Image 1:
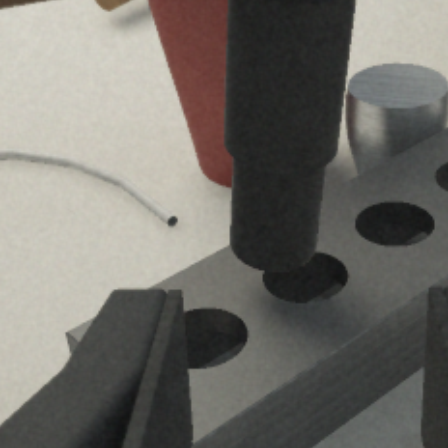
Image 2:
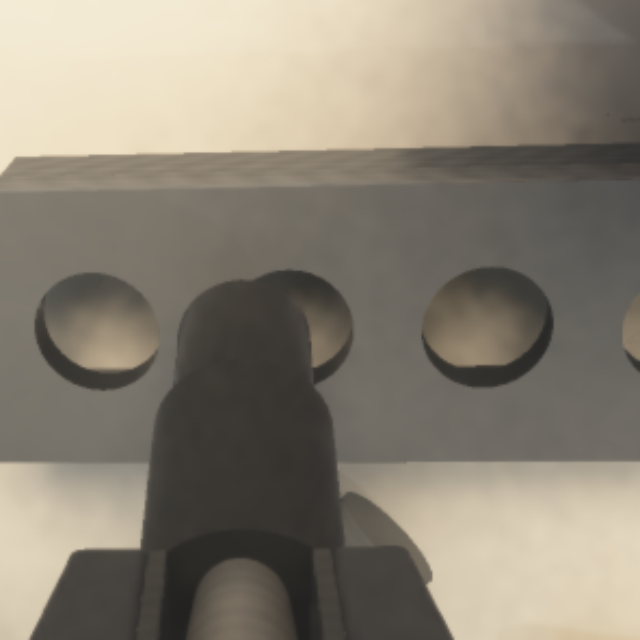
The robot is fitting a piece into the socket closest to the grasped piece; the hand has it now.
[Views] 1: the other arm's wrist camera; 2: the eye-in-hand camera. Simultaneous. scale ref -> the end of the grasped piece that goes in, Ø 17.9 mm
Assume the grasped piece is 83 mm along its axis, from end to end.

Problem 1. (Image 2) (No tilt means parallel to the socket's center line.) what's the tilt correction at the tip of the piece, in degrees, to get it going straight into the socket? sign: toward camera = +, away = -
-6°
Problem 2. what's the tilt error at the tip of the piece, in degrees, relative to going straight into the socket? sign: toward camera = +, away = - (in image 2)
+6°
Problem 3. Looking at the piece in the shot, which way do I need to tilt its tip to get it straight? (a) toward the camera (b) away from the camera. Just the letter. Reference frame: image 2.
b
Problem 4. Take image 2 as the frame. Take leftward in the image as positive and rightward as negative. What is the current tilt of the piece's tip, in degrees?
5°
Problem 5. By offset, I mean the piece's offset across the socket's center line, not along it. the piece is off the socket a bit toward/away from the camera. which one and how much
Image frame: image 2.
toward, 2.1 mm
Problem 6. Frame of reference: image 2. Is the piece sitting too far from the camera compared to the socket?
No
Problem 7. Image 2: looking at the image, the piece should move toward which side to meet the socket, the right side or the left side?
the right side
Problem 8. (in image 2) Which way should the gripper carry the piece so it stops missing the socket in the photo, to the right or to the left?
It should carry it to the right.
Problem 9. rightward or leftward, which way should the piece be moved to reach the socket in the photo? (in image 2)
rightward
